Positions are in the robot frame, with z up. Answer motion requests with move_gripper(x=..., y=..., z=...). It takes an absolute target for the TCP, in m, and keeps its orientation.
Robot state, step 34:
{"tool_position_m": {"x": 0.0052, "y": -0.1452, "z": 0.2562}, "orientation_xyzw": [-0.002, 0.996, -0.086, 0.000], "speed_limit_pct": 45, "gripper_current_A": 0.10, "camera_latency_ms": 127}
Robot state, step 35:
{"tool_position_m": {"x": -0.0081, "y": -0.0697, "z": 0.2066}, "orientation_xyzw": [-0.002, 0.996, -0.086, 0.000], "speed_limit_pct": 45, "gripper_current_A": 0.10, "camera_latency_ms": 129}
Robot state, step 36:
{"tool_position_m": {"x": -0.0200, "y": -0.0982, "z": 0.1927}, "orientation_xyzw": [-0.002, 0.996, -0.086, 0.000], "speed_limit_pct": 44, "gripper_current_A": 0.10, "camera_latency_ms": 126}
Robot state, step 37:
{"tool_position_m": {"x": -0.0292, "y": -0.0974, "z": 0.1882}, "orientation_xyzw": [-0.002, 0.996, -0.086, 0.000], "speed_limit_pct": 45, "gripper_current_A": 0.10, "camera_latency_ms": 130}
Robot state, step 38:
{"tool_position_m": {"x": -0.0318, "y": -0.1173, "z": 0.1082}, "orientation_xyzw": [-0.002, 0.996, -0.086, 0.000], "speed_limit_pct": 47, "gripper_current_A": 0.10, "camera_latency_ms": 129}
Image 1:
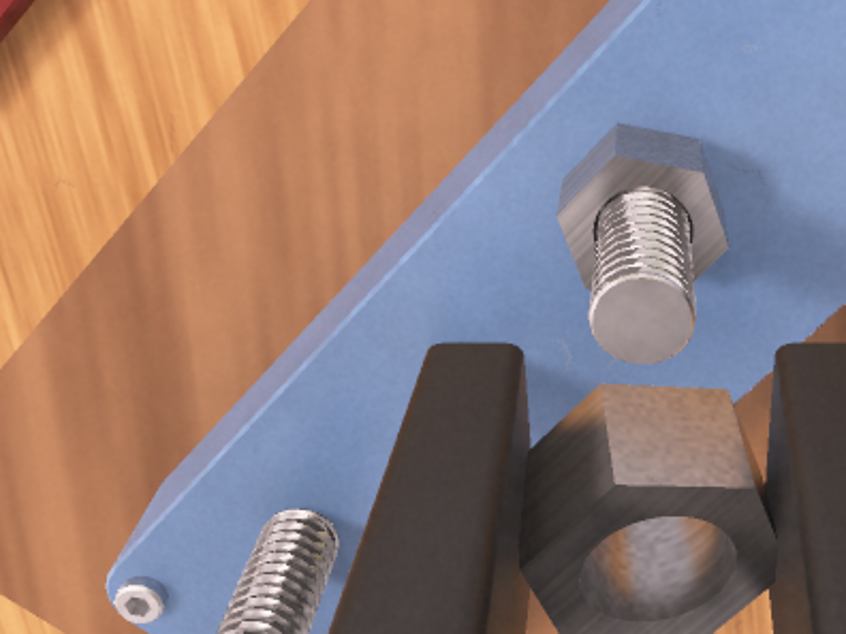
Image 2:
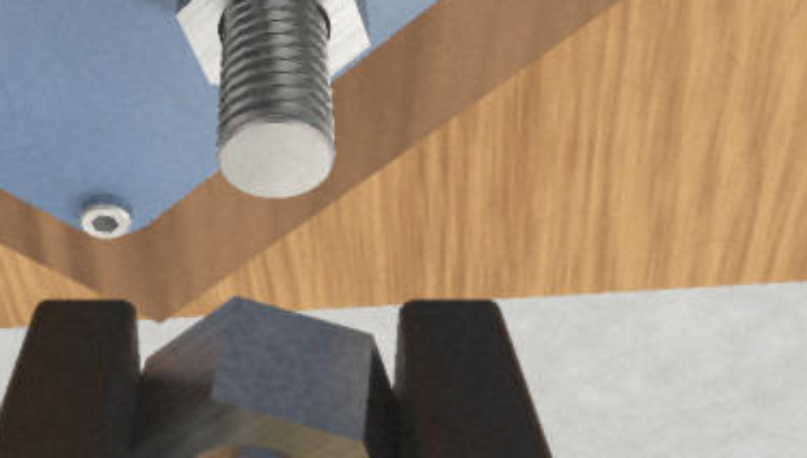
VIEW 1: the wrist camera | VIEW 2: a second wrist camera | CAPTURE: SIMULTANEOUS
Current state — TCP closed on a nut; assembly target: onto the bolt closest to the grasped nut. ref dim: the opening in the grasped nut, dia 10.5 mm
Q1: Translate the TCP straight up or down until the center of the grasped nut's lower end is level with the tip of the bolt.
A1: move_gripper(x=-0.0318, y=-0.1173, z=0.0887)
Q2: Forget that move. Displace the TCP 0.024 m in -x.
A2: move_gripper(x=-0.0558, y=-0.1173, z=0.1082)
